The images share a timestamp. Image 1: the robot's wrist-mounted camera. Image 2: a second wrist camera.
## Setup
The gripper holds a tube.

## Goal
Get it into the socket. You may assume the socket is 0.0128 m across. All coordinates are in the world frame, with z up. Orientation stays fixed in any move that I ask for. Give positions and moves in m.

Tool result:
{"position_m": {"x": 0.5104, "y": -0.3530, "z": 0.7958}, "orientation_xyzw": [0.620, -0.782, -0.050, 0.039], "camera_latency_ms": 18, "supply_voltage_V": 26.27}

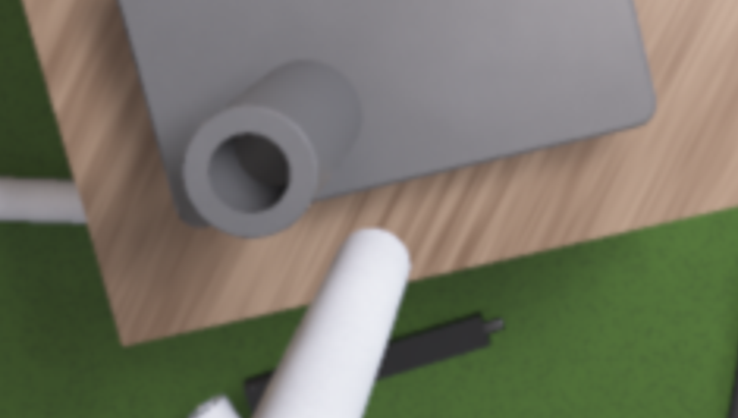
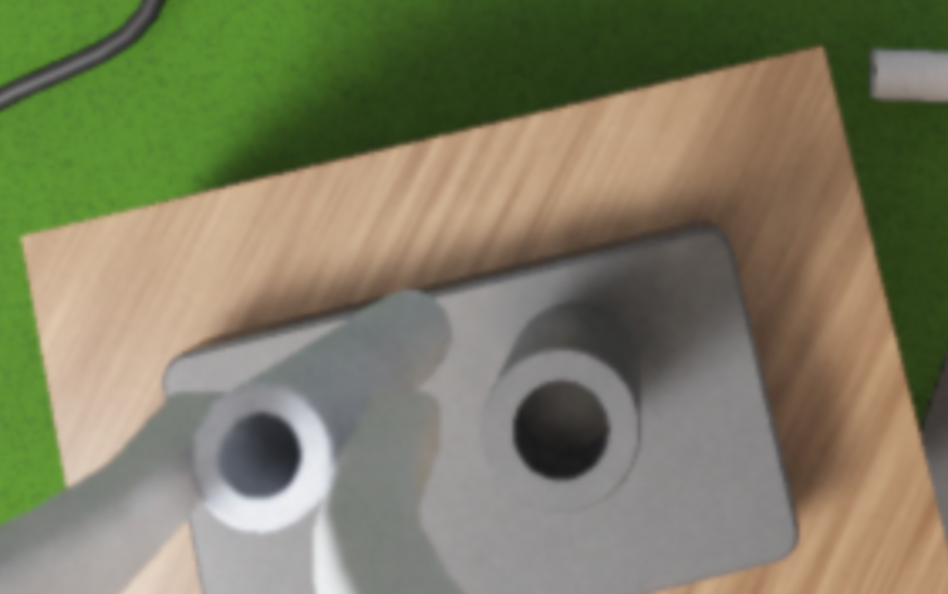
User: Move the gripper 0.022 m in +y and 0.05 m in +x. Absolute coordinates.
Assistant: {"x": 0.5604, "y": -0.3310, "z": 0.7958}
